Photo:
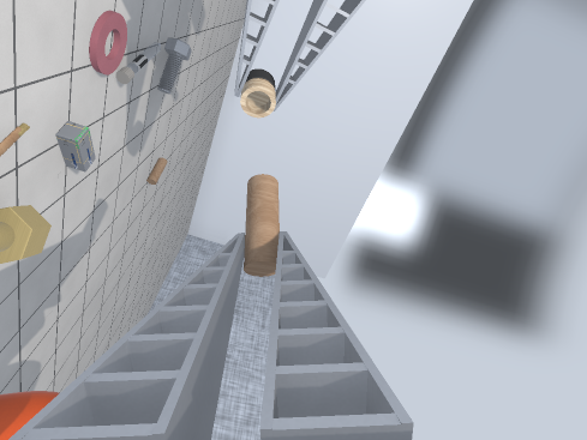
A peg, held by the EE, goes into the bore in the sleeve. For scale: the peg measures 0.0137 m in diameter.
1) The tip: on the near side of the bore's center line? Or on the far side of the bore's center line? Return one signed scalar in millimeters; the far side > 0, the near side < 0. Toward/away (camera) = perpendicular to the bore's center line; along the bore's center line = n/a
4.3

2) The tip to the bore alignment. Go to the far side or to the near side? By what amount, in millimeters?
4.3 mm to the near side

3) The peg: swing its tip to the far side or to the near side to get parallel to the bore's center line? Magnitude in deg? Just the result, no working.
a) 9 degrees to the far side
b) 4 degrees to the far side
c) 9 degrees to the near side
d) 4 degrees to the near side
a

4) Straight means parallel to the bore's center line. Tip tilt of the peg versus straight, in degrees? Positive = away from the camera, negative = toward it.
-9°

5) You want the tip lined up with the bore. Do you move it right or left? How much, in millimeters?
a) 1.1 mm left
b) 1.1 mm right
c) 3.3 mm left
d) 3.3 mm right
c

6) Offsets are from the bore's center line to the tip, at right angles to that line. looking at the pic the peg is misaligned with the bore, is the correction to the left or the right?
to the left

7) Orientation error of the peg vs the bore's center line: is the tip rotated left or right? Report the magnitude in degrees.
0 degrees
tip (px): x=263, y=183
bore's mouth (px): x=258, y=102
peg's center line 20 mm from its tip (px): x=262, y=222
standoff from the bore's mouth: 63.2 mm
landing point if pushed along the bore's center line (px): x=263, y=109
